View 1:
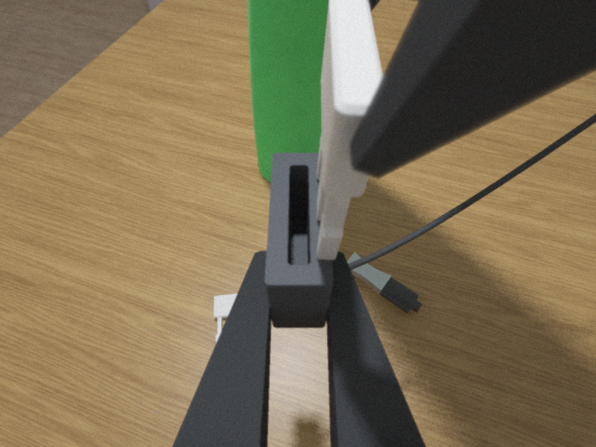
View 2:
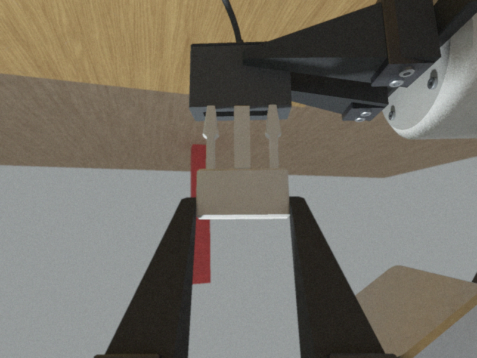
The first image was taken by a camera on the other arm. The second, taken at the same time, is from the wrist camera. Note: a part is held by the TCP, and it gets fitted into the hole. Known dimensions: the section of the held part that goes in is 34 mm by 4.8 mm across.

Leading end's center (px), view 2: (241, 107)
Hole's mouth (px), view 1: (299, 210)
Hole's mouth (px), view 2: (240, 113)
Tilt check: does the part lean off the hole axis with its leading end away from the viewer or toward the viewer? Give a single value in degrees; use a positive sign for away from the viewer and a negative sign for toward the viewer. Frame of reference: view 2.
2
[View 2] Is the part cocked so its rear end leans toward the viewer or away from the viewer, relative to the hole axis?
Toward
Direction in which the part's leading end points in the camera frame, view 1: [-0.04, 0.58, 0.81]
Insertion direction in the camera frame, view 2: [-0.01, -0.98, 0.18]
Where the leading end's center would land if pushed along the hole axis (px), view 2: (241, 107)
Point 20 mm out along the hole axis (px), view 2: (240, 154)
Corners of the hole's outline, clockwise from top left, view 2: (202, 111), (278, 110), (277, 115), (204, 116)
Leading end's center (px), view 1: (325, 211)
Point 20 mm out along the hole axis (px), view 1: (299, 159)
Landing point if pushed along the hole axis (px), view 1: (325, 212)
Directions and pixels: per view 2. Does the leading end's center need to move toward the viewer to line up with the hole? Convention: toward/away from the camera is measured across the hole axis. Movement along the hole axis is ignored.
No
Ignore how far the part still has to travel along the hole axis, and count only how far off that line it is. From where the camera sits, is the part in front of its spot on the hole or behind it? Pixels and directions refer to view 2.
in front
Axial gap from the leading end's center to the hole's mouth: 0 mm
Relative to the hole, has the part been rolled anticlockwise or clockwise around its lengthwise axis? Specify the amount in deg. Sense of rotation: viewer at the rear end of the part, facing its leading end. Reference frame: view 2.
1° clockwise
